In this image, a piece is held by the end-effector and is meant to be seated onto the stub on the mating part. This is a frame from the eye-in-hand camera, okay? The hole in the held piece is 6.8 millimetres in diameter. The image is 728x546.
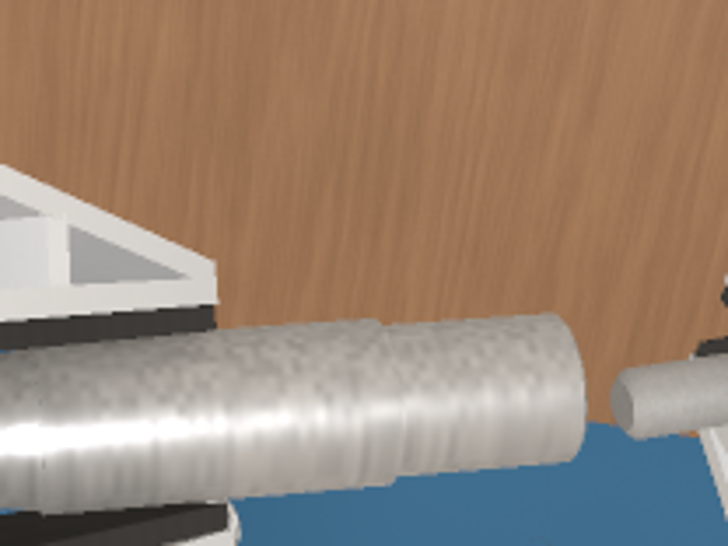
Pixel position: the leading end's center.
(560,387)

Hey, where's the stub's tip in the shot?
(622,405)

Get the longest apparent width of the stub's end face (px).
50 px

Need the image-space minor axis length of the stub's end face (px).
22 px

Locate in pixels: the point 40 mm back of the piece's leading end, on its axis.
(109,422)

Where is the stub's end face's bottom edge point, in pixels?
(627,430)

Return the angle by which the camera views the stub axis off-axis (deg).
64 deg

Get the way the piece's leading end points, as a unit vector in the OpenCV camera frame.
[0.98, -0.05, 0.17]

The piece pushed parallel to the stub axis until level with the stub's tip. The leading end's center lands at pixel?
(615,378)

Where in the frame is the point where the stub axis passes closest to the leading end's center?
(566,414)

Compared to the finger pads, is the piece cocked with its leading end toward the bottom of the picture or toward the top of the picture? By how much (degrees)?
0 deg

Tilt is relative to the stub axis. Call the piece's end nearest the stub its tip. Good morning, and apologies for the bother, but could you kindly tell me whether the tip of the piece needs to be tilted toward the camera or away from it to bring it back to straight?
Away

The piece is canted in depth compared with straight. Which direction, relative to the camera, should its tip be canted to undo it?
Away from the camera
